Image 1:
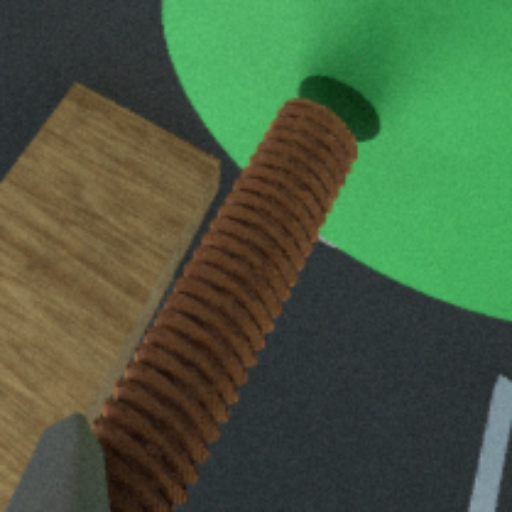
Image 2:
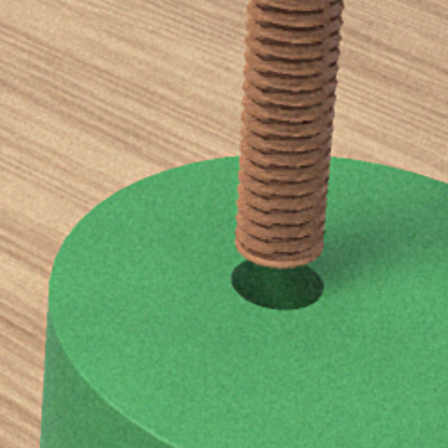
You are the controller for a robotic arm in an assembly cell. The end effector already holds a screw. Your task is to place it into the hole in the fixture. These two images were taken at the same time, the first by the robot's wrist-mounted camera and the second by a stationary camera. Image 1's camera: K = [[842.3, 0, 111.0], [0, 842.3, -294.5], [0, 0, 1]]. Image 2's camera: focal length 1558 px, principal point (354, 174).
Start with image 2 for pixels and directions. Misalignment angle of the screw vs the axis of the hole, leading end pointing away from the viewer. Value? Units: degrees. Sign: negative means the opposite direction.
-1
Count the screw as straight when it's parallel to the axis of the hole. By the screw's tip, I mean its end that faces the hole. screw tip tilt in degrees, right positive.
4
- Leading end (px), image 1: (319, 129)
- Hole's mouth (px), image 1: (338, 108)
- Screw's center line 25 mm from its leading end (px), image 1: (257, 243)
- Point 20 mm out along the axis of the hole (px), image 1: (299, 197)
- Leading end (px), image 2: (278, 246)
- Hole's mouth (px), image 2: (277, 282)
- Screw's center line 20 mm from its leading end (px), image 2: (285, 145)
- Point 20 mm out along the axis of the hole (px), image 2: (291, 186)
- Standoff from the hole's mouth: 7 mm
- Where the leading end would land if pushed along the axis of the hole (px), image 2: (274, 276)
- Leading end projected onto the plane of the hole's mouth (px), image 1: (331, 102)
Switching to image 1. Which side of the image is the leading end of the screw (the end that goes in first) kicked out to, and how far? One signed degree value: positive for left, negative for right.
-4°
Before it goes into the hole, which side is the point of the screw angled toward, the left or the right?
It's angled toward the right.
